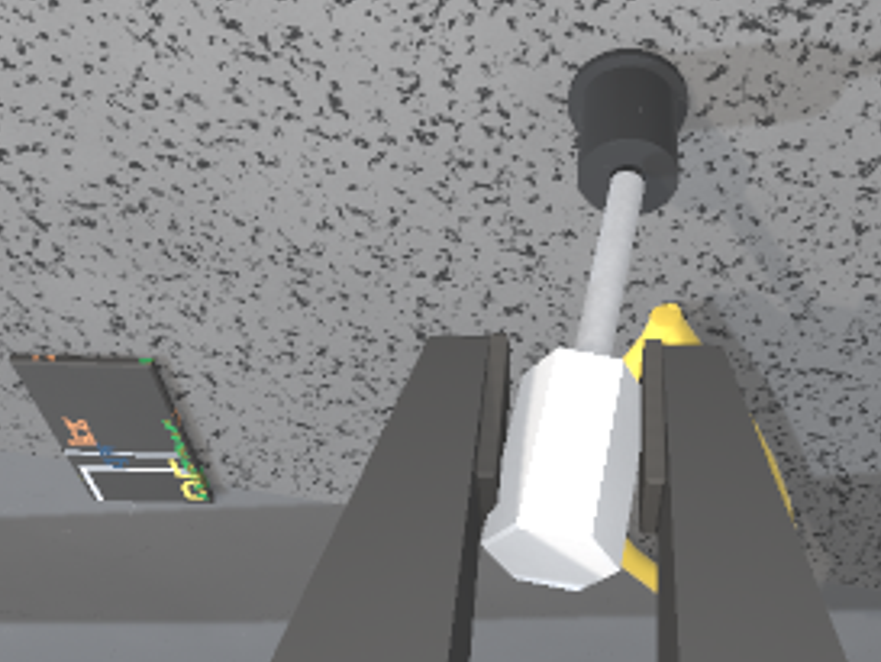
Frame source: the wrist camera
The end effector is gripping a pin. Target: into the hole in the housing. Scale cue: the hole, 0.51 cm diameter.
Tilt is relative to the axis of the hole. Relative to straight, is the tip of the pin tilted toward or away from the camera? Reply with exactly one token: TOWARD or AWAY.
TOWARD
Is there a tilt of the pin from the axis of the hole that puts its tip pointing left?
No
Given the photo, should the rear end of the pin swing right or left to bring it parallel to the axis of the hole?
Right
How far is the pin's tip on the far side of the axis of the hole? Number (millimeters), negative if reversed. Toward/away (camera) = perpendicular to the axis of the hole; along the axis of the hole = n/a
-2.2
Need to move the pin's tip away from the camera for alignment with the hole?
Yes
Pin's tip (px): [627, 183]
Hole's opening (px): [628, 179]
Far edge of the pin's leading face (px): [628, 195]
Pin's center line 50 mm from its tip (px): [566, 480]
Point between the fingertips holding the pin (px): [575, 363]
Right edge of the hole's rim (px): [645, 179]
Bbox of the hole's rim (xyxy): [611, 165, 645, 192]
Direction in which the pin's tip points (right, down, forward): [0.17, -0.79, 0.58]
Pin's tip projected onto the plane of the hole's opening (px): [627, 167]
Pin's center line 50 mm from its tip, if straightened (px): [628, 473]
